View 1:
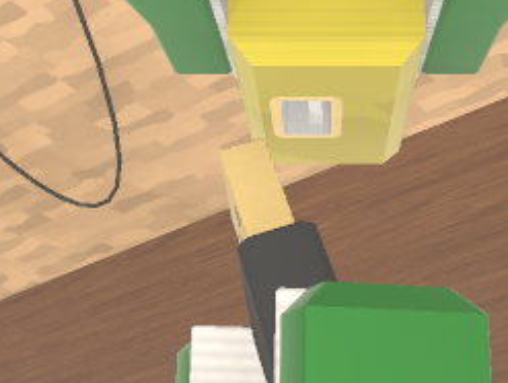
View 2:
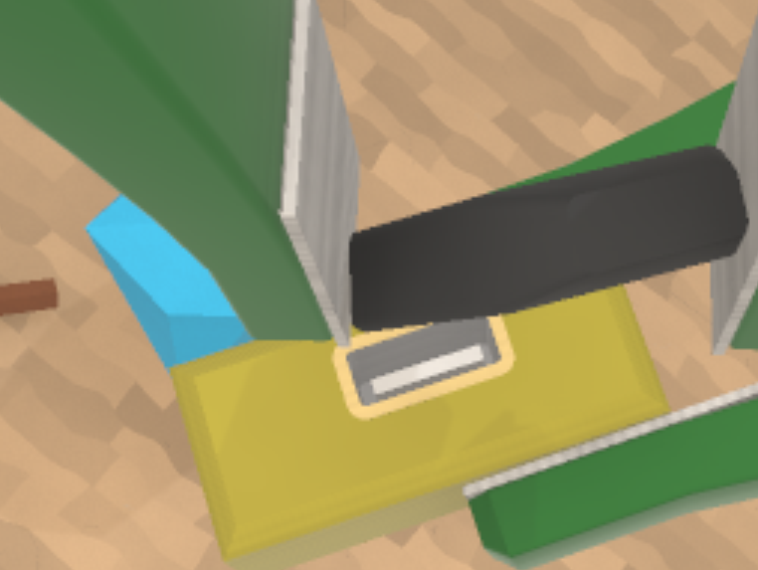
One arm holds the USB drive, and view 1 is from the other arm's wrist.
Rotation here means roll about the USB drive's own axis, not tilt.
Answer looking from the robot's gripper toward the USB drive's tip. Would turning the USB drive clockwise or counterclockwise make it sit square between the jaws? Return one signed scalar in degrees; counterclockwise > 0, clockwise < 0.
-16
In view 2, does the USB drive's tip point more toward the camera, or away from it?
Away
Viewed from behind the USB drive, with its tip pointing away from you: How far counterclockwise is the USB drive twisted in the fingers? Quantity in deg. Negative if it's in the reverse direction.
16
